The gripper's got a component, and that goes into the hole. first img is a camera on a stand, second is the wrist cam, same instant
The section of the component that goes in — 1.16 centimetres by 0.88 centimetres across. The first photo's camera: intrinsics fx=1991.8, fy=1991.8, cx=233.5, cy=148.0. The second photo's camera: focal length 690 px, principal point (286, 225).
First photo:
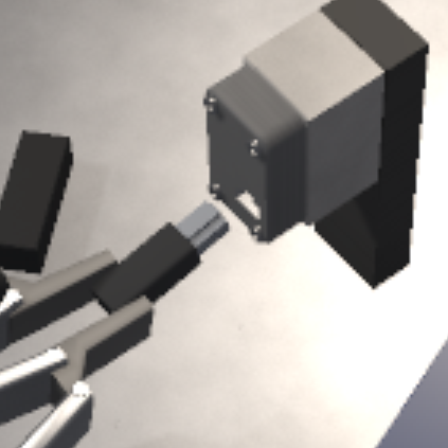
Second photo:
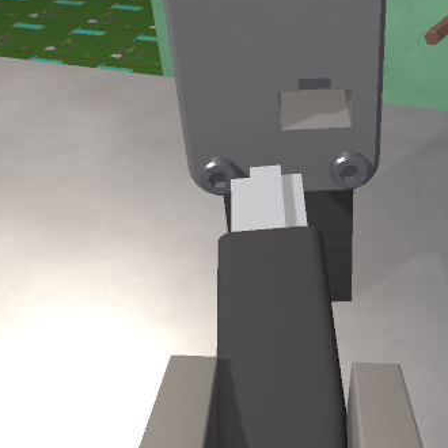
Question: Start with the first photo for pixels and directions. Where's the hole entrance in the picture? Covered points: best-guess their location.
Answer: (247, 202)
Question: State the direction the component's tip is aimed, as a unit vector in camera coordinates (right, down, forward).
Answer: [0.75, -0.62, 0.24]
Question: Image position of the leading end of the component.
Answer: (218, 215)
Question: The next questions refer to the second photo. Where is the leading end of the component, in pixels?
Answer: (267, 190)
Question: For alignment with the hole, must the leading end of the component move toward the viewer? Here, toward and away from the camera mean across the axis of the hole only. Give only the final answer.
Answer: Yes
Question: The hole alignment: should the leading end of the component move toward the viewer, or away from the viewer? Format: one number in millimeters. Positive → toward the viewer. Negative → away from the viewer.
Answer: 11.2
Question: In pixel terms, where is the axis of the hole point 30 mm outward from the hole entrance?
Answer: (326, 216)
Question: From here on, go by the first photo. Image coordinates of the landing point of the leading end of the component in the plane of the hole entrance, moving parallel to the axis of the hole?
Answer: (232, 205)
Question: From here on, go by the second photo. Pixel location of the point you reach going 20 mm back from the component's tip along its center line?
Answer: (273, 281)
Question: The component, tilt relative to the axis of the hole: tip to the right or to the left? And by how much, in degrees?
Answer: 2° left
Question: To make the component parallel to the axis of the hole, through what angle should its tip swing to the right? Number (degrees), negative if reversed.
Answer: 2
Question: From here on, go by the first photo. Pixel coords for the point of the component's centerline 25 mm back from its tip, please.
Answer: (163, 260)
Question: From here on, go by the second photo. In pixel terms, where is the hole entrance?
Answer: (315, 110)
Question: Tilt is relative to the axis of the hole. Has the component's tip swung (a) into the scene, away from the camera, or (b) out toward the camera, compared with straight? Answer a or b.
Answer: b
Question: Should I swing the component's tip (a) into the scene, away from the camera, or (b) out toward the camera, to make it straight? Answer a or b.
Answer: a
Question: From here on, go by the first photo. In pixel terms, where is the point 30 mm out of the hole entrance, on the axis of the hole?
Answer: (177, 249)
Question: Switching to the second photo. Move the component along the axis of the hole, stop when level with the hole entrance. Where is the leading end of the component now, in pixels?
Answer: (267, 169)
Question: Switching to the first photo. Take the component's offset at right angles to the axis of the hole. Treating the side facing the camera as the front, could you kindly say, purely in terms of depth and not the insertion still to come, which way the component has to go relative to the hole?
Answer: Toward the front
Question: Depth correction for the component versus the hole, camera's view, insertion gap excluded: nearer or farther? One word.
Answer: nearer
